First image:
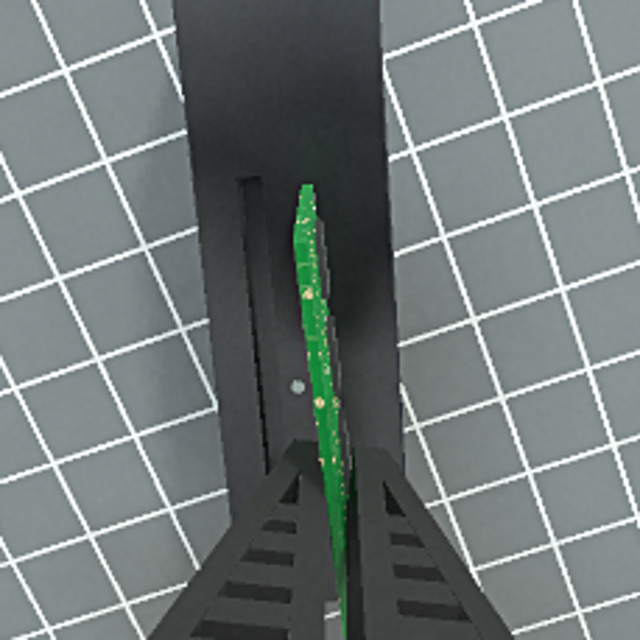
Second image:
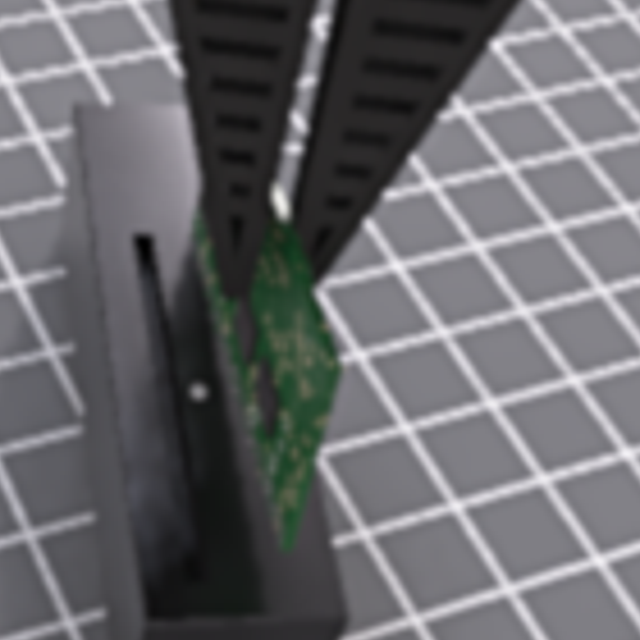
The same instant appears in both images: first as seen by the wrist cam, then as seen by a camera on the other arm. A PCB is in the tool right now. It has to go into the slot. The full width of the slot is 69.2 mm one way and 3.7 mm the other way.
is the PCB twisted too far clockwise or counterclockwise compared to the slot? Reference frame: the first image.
counterclockwise

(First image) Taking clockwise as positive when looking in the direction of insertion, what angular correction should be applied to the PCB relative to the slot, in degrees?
2.6°

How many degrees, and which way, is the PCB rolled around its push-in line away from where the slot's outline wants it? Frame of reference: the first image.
2.6° counterclockwise.

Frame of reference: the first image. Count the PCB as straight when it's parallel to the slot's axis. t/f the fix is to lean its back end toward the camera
false

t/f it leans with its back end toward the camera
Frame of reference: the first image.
true

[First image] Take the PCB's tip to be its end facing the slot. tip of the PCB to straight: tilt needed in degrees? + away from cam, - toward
-5.1°

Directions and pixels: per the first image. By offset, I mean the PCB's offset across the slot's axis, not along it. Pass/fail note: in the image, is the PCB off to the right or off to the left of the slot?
Off to the right

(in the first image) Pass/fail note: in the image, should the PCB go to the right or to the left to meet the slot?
To the left

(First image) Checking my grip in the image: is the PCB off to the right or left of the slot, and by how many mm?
Right, 10.1 mm

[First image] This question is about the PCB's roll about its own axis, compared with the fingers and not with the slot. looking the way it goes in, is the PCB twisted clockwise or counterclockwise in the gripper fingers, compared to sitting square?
counterclockwise

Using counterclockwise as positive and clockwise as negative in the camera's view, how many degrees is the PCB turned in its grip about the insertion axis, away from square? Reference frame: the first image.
+13.3°

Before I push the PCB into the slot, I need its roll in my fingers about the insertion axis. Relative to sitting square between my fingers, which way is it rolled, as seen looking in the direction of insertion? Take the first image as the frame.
Counterclockwise

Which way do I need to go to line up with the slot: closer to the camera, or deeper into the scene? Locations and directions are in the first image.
Deeper into the scene.

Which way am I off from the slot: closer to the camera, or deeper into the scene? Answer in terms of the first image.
Closer to the camera.

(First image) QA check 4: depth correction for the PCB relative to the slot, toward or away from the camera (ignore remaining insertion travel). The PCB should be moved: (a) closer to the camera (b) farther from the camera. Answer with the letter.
b
